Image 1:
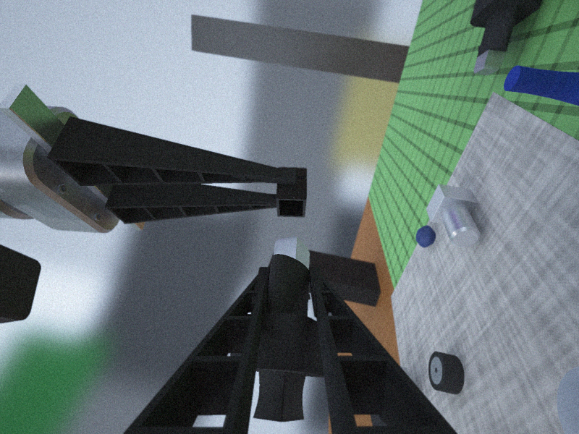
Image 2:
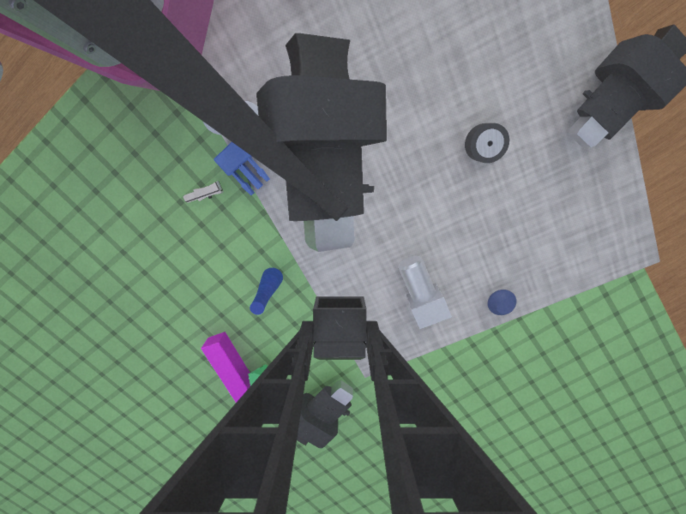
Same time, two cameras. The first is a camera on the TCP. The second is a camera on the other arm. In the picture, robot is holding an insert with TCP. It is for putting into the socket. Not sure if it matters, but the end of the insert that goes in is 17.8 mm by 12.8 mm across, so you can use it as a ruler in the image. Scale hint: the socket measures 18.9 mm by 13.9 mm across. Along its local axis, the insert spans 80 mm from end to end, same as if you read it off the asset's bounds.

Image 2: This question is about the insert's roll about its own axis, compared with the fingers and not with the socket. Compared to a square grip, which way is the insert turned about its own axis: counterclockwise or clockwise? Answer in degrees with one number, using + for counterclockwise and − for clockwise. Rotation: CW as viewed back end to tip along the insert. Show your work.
Across its tip, its midline runs from (313, 249) to (345, 245)
Square in the fingers, that would run from (312, 248) to (347, 246)
So it's rolled about 25° counterclockwise
Answer: 25

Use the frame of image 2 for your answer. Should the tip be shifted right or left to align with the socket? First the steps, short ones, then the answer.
Tip at (329, 247), socket at (339, 302)
Gap along the axis ≈ 24.5 mm
Pushed straight in, it lands at (330, 301)
Its miss has a component of 9.9 px left
Scale that way ≈ 2.24 px/mm
Offset = 9.9 / 2.24 = 4.4 mm
Answer: Right

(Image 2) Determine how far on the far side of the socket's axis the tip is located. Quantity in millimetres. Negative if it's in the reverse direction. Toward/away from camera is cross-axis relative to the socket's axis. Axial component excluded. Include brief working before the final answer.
Image 2: tip at (329, 247), socket at (339, 302)
Image 1: tip at (293, 243), socket at (291, 208)
Let g be the gap along the axis, d the offset away from image 2's camera, and s the offset to the right in image 2
s ≈ -4.4 mm
In image 2 it looks 23.8 mm out along the axis: 0.95 g + 0.32 d = 23.8
In image 1 it looks 1.8 mm across the axis (right is positive): 1.0 d + 0.03 s = 1.8
Solving: g = 24.4 mm, d = 1.9 mm
Answer: 1.9

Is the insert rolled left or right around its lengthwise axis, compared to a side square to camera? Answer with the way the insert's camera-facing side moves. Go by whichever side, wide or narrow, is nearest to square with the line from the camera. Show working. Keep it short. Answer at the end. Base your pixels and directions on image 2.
Across its tip, its midline runs from (313, 249) to (345, 245)
Square to the camera, that would run from (312, 248) to (347, 246)
So it's rolled about 23° right
Answer: Right

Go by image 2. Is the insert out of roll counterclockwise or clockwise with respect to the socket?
Counterclockwise

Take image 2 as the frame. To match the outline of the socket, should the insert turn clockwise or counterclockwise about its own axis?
Clockwise

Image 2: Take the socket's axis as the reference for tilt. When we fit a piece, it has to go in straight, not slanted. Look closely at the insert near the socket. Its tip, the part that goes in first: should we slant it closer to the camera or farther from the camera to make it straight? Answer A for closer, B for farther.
A

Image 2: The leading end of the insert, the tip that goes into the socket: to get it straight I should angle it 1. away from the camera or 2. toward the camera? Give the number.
2
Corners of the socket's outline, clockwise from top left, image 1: (279, 200), (303, 201), (302, 216), (280, 215)
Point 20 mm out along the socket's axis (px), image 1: (290, 239)
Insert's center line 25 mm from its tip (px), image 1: (289, 288)
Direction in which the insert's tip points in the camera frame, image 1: [0.08, -0.86, 0.50]
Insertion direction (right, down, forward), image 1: [0.04, -0.89, 0.45]
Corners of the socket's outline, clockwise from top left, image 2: (319, 297), (360, 297), (362, 307), (317, 307)
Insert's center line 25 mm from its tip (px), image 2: (326, 189)
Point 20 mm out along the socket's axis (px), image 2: (340, 258)
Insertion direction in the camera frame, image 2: [-0.01, 0.98, 0.19]
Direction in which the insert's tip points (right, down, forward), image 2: [0.05, 0.97, 0.23]
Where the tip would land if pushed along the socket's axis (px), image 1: (294, 205)

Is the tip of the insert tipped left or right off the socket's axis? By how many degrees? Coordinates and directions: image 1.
2° right

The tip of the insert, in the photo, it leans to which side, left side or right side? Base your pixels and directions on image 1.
right
